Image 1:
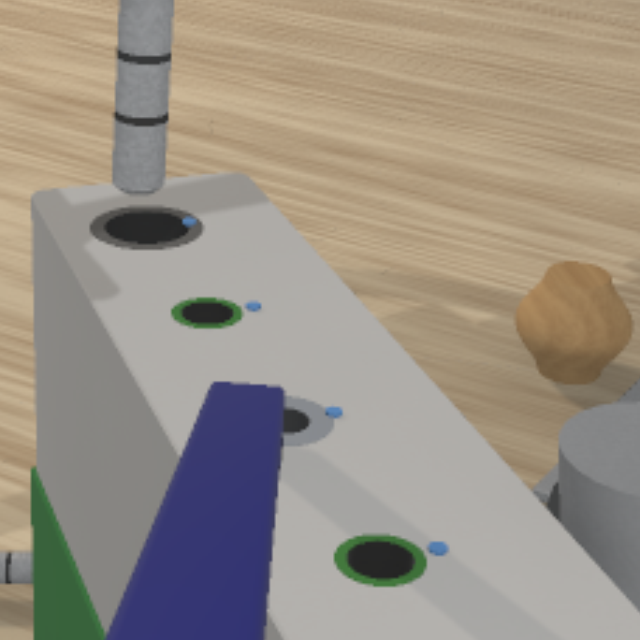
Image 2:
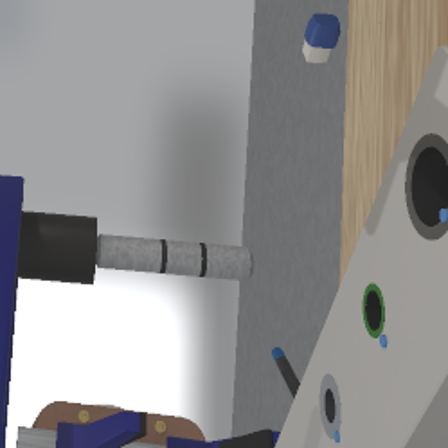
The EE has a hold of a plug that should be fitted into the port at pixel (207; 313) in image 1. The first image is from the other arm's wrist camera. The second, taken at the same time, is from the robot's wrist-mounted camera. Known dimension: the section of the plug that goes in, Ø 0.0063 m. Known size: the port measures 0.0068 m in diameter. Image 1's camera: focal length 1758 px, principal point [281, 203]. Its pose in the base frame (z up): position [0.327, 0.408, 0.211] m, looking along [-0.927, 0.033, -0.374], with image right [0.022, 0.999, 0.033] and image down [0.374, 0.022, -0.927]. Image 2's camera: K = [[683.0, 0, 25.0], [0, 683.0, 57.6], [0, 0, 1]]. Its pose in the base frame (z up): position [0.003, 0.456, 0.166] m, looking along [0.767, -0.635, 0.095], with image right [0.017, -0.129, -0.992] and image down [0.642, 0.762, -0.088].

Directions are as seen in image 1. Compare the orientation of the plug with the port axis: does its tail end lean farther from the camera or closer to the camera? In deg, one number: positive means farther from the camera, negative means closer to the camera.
1
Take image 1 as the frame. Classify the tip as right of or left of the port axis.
Left
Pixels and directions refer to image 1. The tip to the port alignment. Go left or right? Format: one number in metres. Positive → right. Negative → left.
0.009
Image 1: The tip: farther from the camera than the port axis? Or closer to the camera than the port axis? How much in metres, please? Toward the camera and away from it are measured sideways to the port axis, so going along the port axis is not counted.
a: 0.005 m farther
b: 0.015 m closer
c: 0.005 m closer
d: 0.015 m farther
c
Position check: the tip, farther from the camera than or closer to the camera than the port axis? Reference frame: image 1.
Closer
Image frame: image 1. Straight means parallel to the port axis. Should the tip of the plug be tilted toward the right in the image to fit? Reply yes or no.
yes
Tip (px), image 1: [137, 189]
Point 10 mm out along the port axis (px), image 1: [208, 241]
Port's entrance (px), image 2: [373, 310]
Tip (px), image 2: [250, 264]
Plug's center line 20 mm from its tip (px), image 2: [146, 255]
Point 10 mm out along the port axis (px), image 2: [314, 303]
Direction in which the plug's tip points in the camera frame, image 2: [1.00, 0.07, -0.05]
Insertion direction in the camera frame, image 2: [0.99, 0.09, -0.10]
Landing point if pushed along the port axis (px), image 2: [353, 275]
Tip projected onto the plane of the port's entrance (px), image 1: [137, 331]
